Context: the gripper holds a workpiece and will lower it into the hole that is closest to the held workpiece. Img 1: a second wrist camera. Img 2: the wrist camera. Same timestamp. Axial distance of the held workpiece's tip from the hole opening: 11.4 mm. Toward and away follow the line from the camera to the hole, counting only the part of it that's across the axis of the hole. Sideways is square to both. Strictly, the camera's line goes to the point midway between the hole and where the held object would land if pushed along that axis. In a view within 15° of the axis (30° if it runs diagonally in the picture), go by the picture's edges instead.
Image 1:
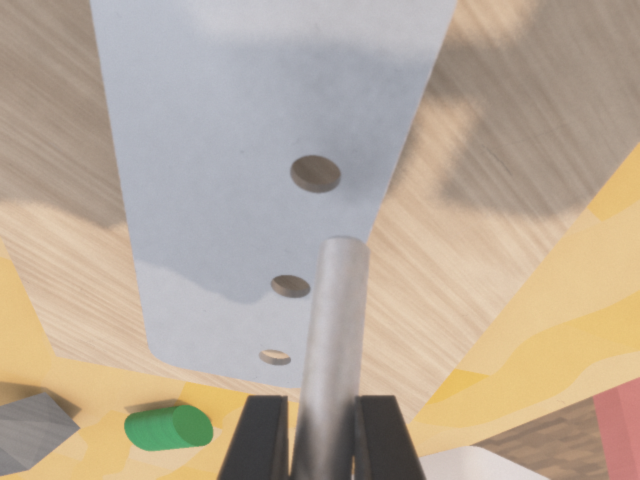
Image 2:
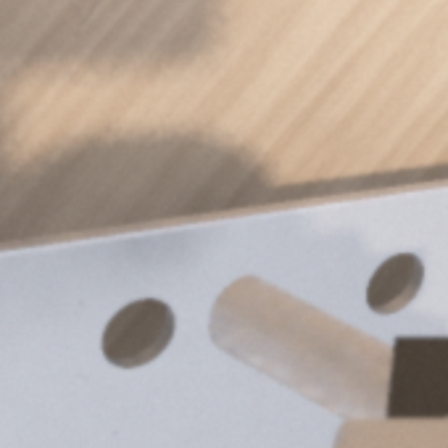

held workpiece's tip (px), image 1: (345, 243)

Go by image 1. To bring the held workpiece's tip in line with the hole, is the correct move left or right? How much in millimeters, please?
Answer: 8 mm left
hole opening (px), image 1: (315, 174)
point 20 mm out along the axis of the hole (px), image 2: (211, 410)

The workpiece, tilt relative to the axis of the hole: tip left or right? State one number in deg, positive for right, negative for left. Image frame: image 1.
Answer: -2

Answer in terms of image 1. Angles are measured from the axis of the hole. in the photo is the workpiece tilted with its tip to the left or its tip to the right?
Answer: left
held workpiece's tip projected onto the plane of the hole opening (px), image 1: (350, 204)

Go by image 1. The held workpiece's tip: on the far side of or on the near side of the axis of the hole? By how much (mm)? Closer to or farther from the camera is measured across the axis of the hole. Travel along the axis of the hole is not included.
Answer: 7 mm to the far side

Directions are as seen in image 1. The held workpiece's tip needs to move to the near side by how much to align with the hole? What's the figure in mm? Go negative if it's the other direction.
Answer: 7

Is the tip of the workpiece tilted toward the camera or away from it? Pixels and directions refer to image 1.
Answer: toward

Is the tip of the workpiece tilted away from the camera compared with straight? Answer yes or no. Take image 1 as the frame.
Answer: no
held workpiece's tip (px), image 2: (232, 309)
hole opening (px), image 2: (138, 333)
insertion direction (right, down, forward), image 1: [0.13, -0.76, 0.64]
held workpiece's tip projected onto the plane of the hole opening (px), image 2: (190, 268)
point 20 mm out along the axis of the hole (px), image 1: (301, 247)
